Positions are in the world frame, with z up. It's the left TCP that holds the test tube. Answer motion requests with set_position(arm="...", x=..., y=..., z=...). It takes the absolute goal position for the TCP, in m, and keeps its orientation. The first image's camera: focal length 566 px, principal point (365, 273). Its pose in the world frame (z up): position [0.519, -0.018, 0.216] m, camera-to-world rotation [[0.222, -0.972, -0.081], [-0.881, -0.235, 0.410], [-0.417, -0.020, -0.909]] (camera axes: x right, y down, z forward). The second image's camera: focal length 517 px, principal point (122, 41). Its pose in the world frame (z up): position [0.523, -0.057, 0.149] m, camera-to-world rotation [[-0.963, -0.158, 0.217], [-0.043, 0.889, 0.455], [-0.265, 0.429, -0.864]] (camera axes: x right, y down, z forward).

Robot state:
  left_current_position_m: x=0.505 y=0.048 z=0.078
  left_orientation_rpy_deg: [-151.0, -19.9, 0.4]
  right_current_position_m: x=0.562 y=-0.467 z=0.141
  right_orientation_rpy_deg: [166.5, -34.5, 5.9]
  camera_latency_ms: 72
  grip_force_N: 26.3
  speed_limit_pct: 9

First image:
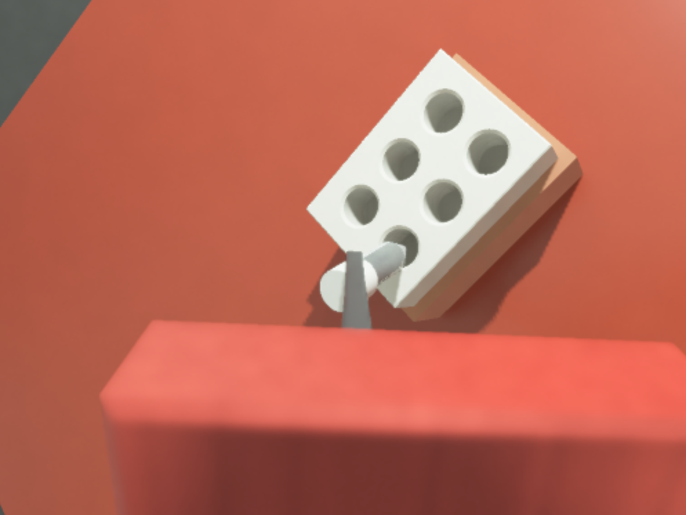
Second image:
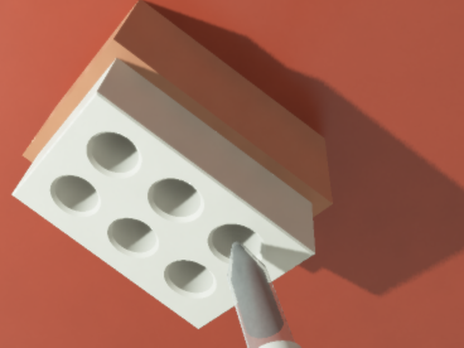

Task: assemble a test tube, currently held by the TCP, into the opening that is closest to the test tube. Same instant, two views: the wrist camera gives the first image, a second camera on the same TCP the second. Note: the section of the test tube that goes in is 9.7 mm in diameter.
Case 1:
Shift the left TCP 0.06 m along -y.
set_position(arm="left", x=0.505, y=-0.012, z=0.078)
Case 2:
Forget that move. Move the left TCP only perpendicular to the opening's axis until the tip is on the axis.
set_position(arm="left", x=0.505, y=0.050, z=0.078)
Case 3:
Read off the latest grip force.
26.3 N
